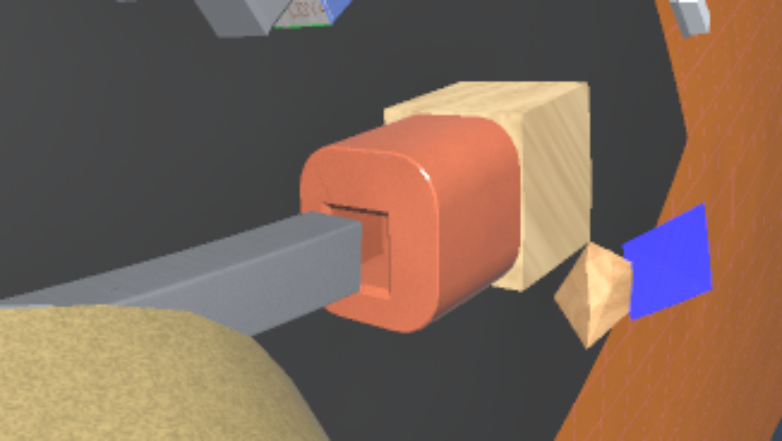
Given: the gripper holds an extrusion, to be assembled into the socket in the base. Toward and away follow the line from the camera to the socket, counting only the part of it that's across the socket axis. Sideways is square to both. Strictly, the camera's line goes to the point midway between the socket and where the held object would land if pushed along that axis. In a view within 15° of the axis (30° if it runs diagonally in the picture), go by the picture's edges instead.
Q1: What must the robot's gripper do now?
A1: Swing the extrusion's rear end 2° down in the image, pivoting on its tip. Shift the extrusion 1.8 mm down in the image and 3.5 mm away from the camera. Then slide it straight in.
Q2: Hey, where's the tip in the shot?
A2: [333, 251]
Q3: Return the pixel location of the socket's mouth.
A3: [355, 250]
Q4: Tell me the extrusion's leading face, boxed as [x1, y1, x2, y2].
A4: [307, 210, 361, 293]
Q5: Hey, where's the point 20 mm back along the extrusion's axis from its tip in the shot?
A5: [266, 275]
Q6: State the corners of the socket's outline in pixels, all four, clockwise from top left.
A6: [326, 210], [382, 218], [384, 292], [329, 279]
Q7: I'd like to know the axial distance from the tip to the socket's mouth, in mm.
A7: 9.8
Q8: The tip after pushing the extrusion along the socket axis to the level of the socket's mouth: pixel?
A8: [363, 237]
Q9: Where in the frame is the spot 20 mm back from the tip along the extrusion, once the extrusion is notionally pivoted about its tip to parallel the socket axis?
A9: [266, 280]
